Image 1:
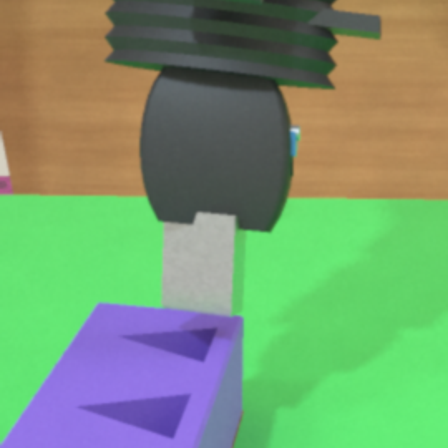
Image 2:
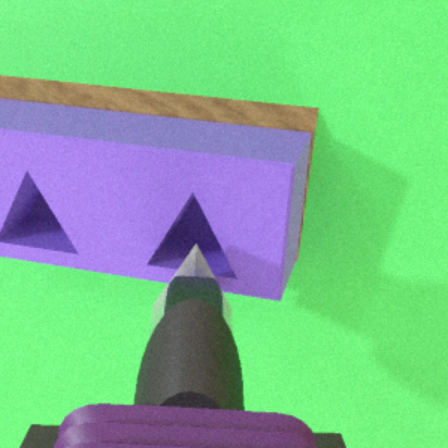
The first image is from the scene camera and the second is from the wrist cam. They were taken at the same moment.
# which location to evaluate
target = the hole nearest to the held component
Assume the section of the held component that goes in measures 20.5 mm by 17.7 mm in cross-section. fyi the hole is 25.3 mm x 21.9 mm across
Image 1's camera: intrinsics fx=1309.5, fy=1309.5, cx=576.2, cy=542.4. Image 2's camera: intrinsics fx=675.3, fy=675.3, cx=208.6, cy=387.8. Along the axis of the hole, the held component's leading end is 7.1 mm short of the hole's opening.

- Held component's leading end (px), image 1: x=211, y=312
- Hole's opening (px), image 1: x=180, y=341
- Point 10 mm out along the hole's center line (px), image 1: x=179, y=301
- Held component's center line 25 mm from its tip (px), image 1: x=216, y=205
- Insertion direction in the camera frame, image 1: [-0.13, 0.88, 0.45]
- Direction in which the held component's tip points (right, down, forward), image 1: [-0.10, 0.97, 0.21]
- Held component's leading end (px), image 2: x=193, y=284
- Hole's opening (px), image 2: x=191, y=246
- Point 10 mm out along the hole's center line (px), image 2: x=180, y=263
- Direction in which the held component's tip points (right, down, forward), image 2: [0.00, -0.60, 0.80]
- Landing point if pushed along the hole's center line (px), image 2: x=201, y=272
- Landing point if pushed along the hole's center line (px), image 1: x=211, y=340

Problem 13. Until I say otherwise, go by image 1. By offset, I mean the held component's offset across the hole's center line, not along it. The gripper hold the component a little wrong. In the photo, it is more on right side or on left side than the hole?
Right side

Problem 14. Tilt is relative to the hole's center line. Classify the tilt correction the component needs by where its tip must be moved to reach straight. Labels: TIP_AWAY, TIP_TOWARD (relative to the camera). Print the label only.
TIP_AWAY

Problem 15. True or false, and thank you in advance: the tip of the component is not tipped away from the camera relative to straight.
True

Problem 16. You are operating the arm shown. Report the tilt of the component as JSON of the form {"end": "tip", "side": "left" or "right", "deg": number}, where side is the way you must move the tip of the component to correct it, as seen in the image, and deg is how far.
{"end": "tip", "side": "right", "deg": 2}

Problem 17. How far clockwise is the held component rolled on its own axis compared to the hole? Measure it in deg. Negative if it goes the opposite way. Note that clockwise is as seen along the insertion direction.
+2

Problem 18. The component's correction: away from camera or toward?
Toward the camera.

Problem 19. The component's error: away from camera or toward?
Away from the camera.

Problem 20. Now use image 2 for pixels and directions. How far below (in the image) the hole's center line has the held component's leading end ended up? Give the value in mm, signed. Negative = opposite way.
+7.1

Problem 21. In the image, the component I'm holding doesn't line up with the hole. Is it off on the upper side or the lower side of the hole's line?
lower
